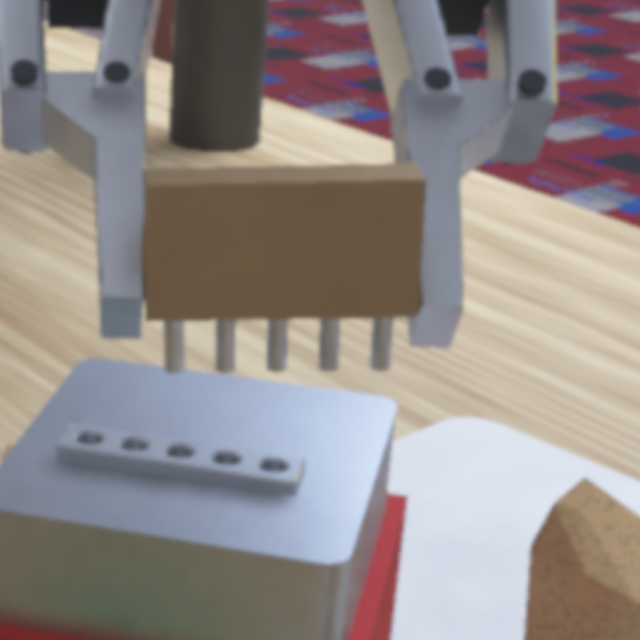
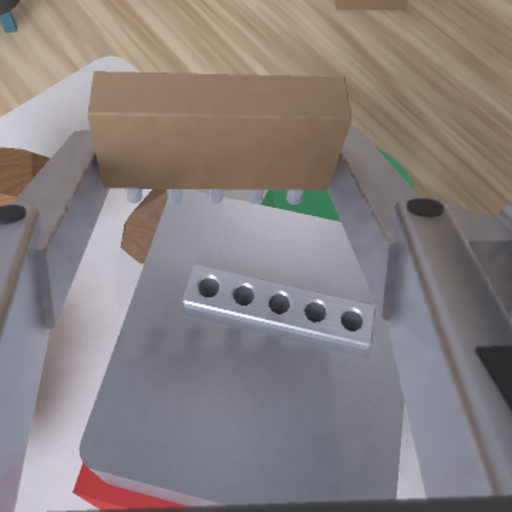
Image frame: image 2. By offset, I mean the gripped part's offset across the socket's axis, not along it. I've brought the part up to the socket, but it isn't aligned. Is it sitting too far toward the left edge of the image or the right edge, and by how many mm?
The left edge, 15.1 mm
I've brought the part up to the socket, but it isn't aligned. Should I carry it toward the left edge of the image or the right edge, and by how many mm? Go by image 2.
The right edge, 15.1 mm
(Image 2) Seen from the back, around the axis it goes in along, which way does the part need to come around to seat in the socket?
Clockwise
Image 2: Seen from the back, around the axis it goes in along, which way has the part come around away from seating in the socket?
Counterclockwise
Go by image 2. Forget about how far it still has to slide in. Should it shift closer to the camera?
Yes
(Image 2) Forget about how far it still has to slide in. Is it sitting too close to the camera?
No
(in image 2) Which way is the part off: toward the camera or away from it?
Away from the camera, 12.4 mm.
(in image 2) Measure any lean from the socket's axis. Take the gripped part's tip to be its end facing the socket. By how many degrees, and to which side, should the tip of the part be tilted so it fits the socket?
3° to the right
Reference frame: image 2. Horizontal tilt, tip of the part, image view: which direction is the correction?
Right
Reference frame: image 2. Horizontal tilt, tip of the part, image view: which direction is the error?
Left
